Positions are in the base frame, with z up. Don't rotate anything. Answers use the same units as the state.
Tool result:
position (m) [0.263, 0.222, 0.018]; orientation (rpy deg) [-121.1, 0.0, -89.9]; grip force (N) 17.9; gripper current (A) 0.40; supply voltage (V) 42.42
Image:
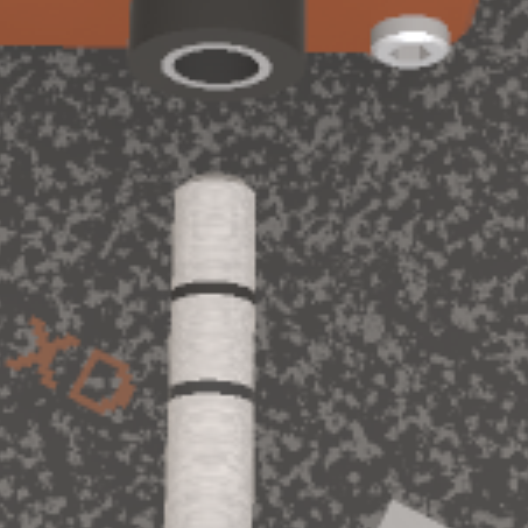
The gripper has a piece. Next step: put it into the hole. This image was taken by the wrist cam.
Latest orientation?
[-121.1, 0.0, -89.9]
